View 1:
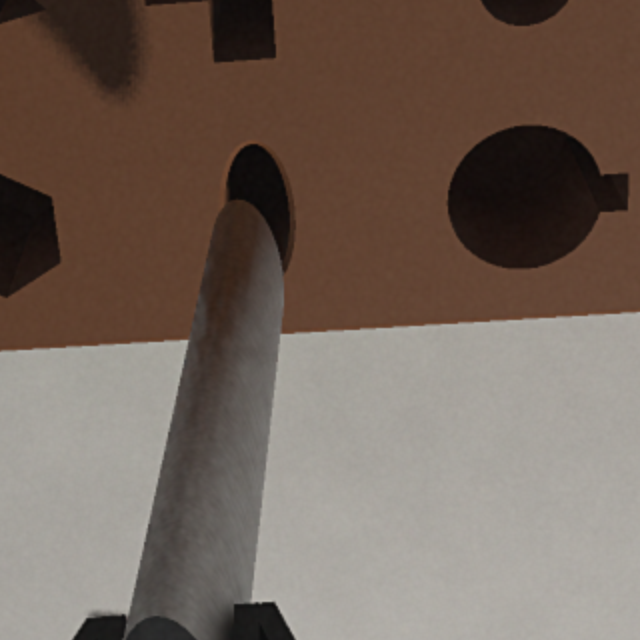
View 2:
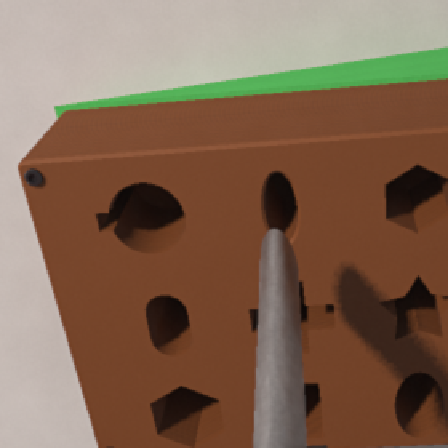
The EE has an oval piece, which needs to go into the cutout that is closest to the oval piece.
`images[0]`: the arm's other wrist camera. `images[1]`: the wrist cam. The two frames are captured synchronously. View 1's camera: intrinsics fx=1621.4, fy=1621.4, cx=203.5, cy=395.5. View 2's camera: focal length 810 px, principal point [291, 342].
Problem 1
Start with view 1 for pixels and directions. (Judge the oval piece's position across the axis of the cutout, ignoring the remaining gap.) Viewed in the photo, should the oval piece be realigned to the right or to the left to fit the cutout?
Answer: Right
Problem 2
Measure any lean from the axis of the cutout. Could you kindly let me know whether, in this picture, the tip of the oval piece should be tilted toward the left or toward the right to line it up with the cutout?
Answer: The tip should be tilted toward the left.
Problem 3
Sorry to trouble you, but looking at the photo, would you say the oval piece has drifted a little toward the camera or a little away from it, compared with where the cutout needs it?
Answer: toward
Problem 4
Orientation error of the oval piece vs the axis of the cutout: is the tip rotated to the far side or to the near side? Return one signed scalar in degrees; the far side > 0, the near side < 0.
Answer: -1
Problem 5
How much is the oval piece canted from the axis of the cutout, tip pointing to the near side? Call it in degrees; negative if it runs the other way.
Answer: +1
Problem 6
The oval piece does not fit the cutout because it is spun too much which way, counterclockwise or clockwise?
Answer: counterclockwise
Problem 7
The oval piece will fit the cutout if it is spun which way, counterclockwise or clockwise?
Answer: clockwise
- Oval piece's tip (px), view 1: [247, 277]
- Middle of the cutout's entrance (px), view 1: [257, 216]
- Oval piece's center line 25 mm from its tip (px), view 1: [235, 350]
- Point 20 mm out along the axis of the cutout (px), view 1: [255, 262]
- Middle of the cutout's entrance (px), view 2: [280, 209]
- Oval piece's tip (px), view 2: [279, 267]
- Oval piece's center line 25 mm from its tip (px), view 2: [279, 307]
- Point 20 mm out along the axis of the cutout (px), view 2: [277, 234]
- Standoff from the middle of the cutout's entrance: 34.9 mm
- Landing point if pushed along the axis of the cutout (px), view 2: [284, 220]
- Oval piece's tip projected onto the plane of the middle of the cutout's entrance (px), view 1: [250, 195]
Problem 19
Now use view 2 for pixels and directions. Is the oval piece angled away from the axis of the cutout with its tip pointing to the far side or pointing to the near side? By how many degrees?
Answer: 1 degree to the far side
